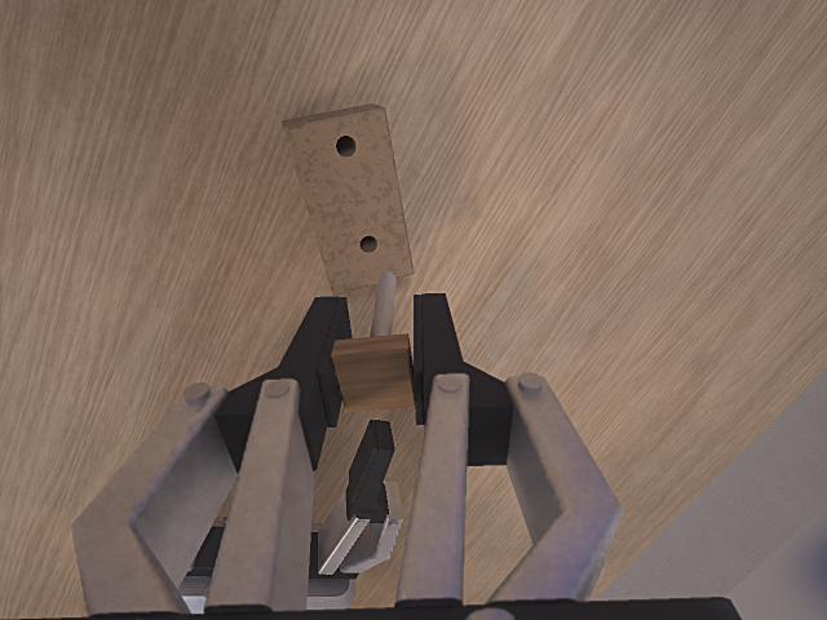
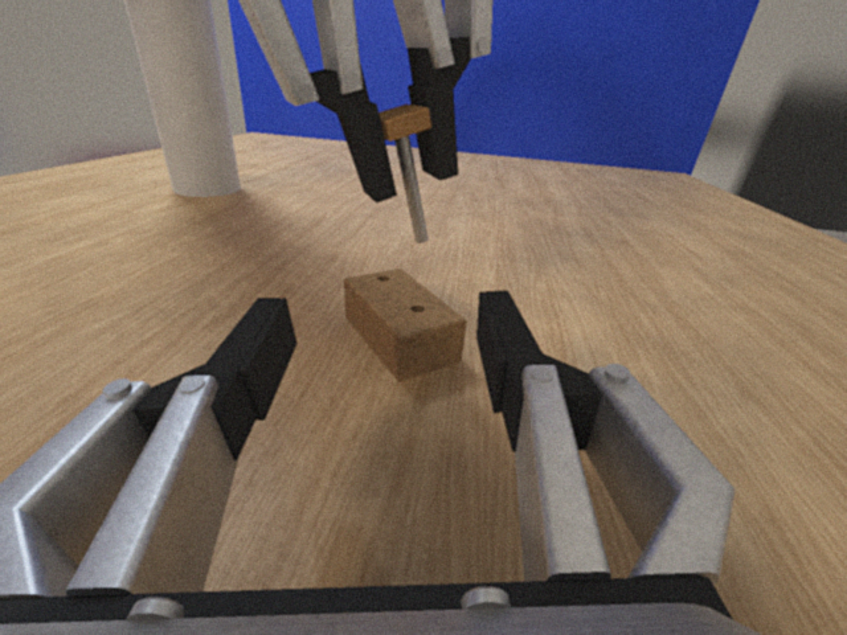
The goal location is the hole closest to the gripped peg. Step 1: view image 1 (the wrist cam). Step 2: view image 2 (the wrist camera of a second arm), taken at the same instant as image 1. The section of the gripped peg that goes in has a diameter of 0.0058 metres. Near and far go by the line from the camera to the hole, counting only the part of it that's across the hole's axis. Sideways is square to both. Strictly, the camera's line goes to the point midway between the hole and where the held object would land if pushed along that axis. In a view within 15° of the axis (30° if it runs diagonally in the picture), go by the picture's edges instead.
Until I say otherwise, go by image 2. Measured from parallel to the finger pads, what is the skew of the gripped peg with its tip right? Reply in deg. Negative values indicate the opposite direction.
0
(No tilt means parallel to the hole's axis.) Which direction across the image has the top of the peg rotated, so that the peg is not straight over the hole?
Left
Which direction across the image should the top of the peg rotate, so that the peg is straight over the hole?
Right
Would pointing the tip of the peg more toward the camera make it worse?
No
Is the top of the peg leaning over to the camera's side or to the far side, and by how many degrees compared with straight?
To the camera's side, 9 degrees.
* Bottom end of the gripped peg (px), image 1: (387, 279)
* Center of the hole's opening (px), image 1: (368, 244)
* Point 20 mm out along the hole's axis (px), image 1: (378, 262)
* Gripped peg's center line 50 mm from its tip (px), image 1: (375, 377)
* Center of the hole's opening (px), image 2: (417, 308)
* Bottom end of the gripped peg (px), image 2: (421, 240)
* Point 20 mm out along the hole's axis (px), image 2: (420, 271)
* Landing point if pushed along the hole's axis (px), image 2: (417, 308)
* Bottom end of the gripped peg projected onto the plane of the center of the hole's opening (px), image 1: (368, 244)
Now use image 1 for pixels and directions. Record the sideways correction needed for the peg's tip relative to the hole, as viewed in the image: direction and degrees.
Left, 16°
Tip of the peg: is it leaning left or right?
Right.
